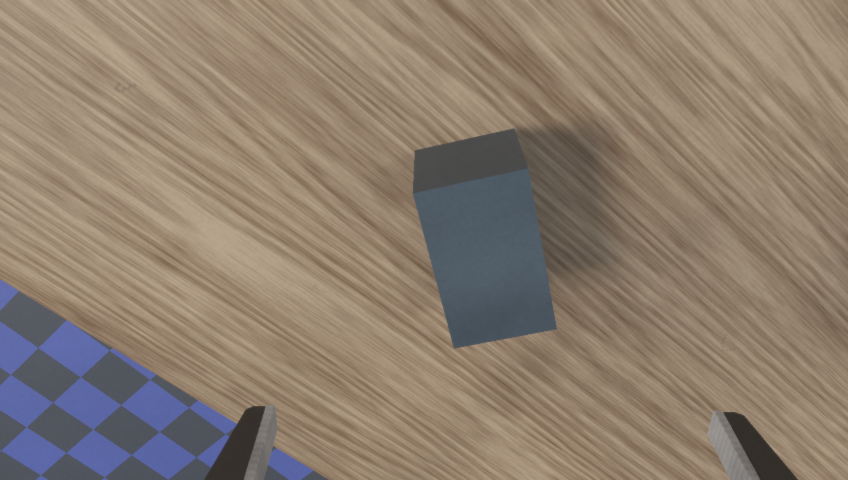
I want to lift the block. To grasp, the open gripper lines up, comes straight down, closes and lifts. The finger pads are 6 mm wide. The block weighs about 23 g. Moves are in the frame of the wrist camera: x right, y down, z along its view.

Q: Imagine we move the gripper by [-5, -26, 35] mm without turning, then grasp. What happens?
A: It's held firmly, and lifts cleanly.

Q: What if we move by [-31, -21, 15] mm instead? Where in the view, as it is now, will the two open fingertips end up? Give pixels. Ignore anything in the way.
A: [148, 302] and [539, 307]

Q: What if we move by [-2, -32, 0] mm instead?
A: [265, 254] and [698, 259]

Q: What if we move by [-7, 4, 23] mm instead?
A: [267, 406] and [639, 411]

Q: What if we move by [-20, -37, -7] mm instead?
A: [162, 229] and [619, 234]

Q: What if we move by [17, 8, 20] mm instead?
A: [369, 426] and [745, 431]

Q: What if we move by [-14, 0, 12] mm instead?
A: [222, 402] and [621, 407]
